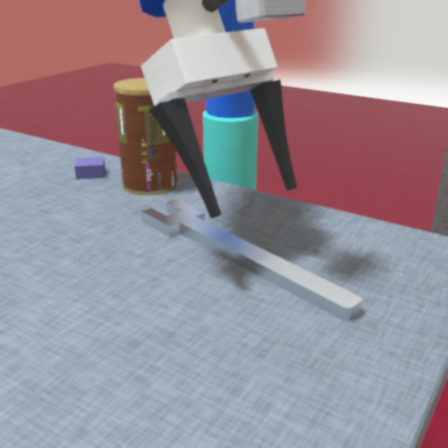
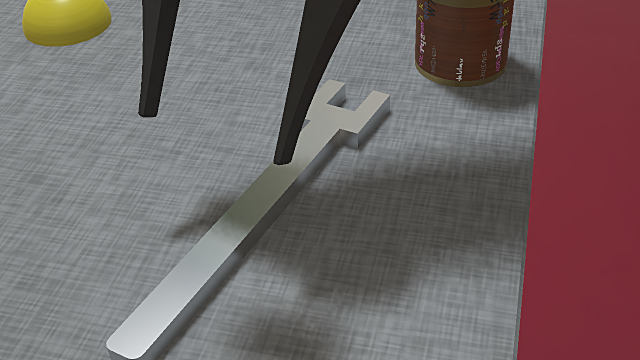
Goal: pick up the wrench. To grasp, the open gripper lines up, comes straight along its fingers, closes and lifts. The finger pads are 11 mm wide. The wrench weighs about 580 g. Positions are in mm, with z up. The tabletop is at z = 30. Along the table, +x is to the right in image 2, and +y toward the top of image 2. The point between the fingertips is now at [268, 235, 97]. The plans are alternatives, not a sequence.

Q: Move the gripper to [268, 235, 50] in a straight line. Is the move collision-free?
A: Yes

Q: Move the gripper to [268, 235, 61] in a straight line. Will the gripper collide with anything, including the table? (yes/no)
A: no

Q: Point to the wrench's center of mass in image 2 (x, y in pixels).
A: [272, 192]

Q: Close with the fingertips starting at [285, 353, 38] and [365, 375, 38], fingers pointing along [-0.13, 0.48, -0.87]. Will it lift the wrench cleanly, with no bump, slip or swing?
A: No.

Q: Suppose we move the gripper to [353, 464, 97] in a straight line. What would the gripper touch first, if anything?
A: The can

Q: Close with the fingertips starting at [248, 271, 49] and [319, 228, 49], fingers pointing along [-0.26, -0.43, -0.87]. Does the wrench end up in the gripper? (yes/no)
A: no

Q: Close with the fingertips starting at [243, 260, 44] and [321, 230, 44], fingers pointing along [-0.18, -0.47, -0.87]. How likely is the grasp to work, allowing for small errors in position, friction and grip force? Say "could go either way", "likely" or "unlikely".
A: could go either way

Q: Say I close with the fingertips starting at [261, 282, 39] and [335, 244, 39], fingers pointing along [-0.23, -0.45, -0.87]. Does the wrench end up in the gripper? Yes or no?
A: Yes

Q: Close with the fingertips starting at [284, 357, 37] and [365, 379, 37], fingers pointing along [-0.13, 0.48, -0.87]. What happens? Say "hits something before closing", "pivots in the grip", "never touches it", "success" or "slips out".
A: pivots in the grip

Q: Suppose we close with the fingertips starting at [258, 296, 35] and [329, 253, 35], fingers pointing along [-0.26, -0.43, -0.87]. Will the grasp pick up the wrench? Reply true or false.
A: true

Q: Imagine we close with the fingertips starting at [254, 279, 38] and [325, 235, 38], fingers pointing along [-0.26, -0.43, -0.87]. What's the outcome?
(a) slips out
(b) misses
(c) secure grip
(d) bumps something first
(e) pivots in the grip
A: c

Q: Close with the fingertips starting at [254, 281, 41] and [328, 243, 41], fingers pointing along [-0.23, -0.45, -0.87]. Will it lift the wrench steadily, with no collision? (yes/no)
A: yes

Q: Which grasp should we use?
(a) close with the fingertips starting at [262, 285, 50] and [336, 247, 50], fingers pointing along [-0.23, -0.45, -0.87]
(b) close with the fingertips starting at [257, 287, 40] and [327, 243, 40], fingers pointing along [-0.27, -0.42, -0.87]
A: (b)

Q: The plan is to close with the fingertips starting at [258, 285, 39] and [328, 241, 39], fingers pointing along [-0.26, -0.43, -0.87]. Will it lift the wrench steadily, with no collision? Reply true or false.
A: true
